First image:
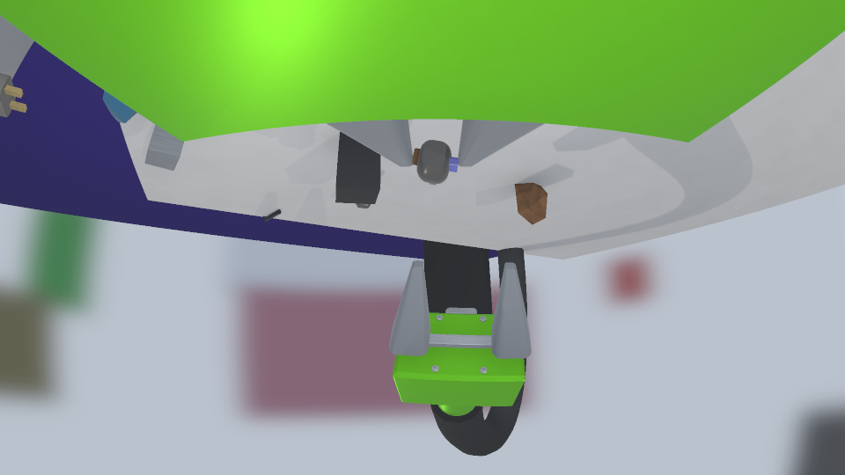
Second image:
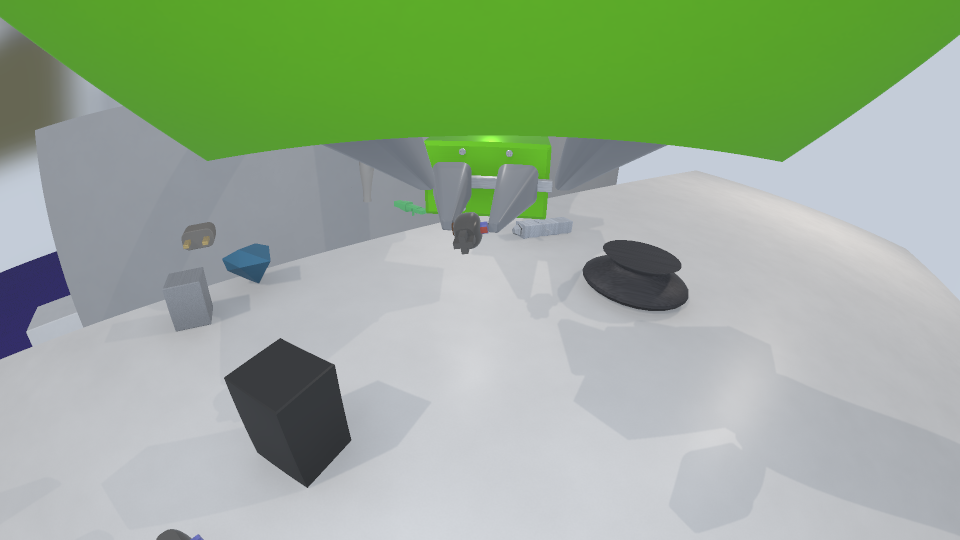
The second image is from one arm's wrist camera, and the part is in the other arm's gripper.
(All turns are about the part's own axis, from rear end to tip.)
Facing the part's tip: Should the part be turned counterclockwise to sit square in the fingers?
No

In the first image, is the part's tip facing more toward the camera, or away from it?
Away

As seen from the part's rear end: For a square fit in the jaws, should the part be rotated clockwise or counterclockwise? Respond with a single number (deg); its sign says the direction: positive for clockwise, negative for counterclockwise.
-9.6

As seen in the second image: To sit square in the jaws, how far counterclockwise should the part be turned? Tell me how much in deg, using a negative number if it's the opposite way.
-9.6
